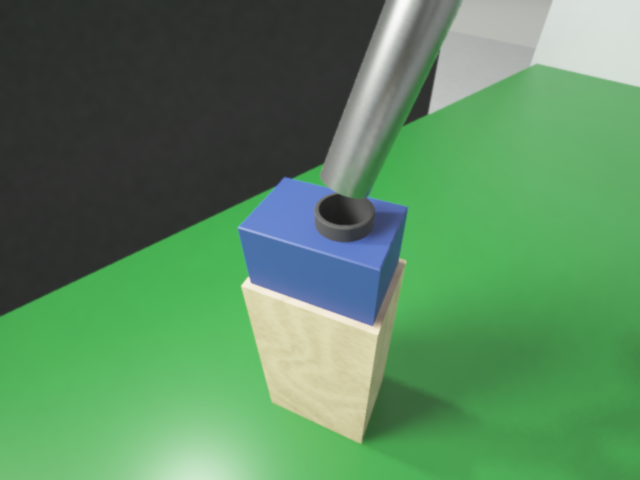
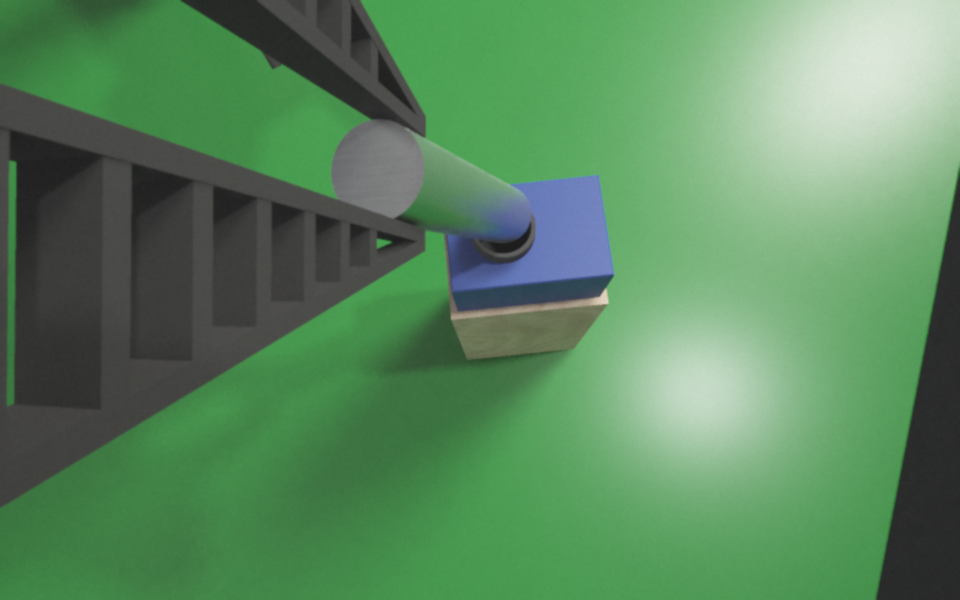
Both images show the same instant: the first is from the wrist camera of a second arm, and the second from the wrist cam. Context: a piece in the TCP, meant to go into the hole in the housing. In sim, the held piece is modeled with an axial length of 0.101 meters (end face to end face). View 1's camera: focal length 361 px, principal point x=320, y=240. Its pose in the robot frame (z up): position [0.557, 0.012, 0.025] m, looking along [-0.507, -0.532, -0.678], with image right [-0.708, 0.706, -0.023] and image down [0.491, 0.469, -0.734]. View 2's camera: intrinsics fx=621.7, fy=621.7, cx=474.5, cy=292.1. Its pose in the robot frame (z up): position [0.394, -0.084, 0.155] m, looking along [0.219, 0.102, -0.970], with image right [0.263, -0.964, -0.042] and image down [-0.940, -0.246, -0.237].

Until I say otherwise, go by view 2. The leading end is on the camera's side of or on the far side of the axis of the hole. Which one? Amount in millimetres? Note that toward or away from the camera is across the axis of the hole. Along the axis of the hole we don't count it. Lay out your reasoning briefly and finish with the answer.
View 2: leading end at x=503, y=214, hole at x=503, y=226
View 1: leading end at x=345, y=183, hole at x=344, y=208
Let g be the gap along the axis, d the offset away from view 2's camera, and s the offset to the right in view 2
s ≈ 0.0 mm
In view 2 it looks 4.3 mm out along the axis: 0.34 g + 0.94 d = 4.3
In view 1 it looks 9.6 mm out along the axis: 0.79 g - 0.55 d + 0.28 s = 9.6
Solving: g = 12.3 mm, d = 0.1 mm
Answer: 0.1 mm to the far side
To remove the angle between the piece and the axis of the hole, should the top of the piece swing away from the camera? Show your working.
Leading end at x=503, y=214
50 mm back along its center line: x=458, y=199
If it were straight, that would be at x=503, y=149
The difference has a component of 44.5 px towards the camera
At about 3.35 px/mm, that's 44.5 / 3.35 = 13.3 mm
Its top leans asin(13.3 / 50) = 15° that way, so its leading end points away from the camera
Answer: yes
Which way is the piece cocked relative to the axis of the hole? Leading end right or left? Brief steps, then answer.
Leading end at x=503, y=214
50 mm back along its center line: x=458, y=199
If it were straight, that would be at x=503, y=149
The difference has a component of 44.8 px left
At about 3.62 px/mm, that's 44.8 / 3.62 = 12.4 mm
Its top leans asin(12.4 / 50) = 14° that way, so its leading end points right
Answer: right
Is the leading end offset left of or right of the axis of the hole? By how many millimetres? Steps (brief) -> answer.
Leading end at x=503, y=214, hole at x=503, y=226
Gap along the axis ≈ 12.2 mm
Pushed straight in, it lands at x=503, y=226
Its miss has a component of 0.1 px left
Scale that way ≈ 2.69 px/mm
Offset = 0.1 / 2.69 = 0.0 mm
Answer: 0.0 mm
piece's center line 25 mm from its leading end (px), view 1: x=372, y=121
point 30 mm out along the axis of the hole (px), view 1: x=346, y=140
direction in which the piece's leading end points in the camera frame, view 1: [-0.33, 0.76, 0.56]
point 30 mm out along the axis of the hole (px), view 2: x=503, y=195
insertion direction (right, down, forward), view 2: [0.04, 0.24, 0.97]
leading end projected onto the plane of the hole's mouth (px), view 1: x=344, y=208
